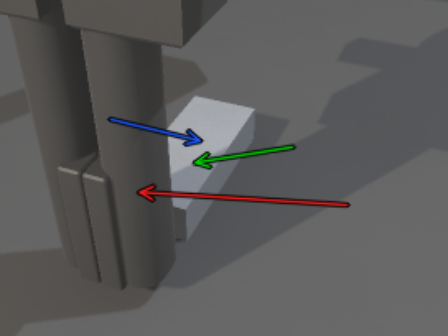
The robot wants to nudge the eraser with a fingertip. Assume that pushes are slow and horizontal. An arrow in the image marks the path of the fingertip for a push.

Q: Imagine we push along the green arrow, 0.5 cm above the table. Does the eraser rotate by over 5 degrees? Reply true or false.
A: true
